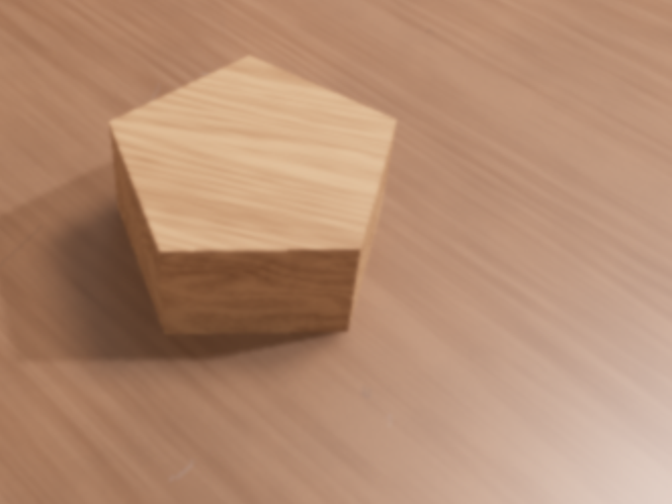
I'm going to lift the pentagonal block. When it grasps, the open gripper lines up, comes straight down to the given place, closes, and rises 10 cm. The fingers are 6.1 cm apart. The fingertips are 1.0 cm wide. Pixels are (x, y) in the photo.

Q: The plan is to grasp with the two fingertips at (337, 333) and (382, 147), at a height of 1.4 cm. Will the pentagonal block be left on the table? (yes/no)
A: no
